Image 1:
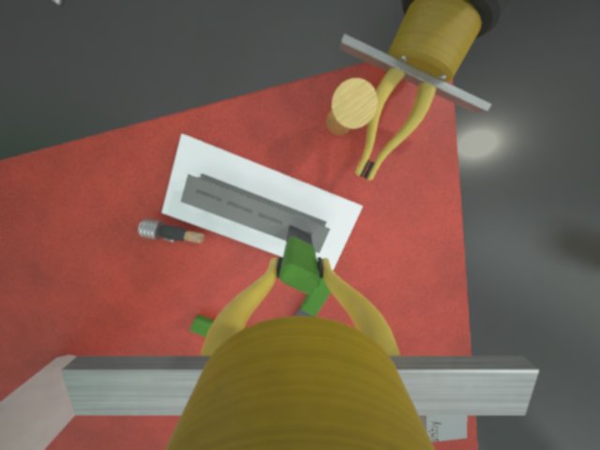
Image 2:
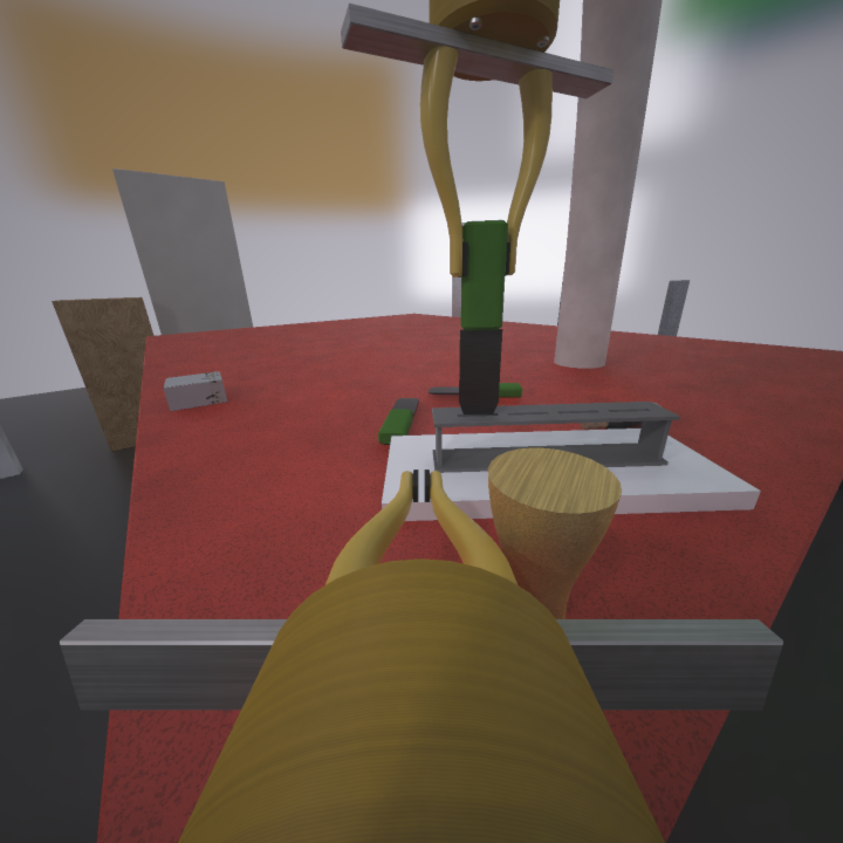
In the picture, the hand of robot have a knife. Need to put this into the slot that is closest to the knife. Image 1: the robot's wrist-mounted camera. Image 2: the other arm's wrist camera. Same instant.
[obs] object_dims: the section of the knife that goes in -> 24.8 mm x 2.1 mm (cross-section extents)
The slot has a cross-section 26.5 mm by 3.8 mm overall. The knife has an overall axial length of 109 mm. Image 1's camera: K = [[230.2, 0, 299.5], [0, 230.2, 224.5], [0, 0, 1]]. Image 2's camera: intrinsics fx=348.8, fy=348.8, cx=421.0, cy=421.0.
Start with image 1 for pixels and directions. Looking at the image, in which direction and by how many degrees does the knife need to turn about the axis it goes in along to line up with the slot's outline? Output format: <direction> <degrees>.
counterclockwise 6.0

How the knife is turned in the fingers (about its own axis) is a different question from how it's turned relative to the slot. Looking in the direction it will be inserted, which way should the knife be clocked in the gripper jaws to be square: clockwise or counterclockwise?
Counterclockwise

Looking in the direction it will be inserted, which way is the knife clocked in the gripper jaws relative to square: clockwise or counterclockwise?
Clockwise

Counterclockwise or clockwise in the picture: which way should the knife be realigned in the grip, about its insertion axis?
counterclockwise
